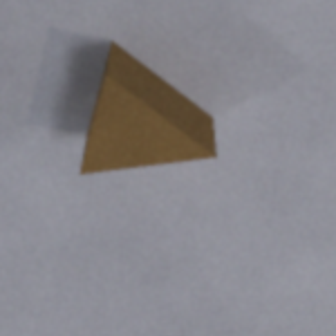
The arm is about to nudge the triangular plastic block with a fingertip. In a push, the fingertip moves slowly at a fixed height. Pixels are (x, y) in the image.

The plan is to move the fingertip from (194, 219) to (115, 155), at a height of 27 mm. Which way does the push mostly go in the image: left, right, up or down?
left

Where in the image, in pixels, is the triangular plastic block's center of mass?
(136, 116)

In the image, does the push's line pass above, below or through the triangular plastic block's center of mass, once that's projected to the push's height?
Below it

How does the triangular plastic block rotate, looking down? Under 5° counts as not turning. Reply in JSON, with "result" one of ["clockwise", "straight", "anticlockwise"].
{"result": "clockwise"}
